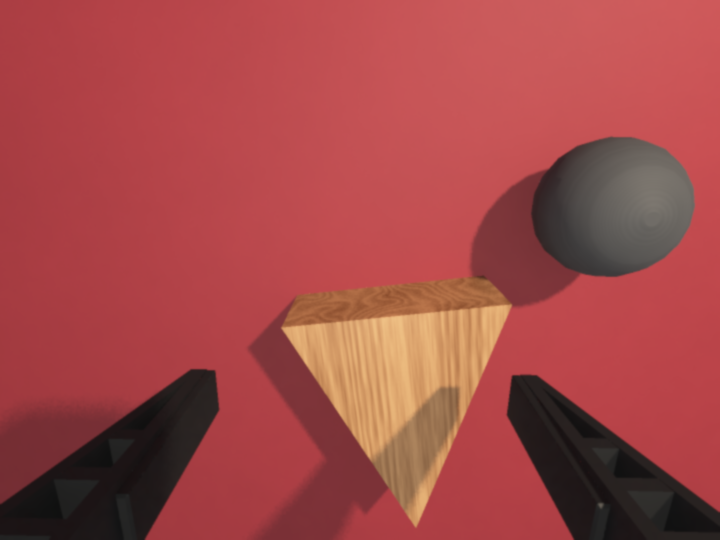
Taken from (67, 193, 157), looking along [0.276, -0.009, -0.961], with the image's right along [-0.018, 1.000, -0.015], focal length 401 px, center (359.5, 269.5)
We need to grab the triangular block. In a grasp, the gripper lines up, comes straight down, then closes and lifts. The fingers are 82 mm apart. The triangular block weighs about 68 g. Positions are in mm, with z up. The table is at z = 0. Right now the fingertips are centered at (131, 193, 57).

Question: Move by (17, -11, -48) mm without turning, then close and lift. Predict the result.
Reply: A finger hits the triangular block on the way in.
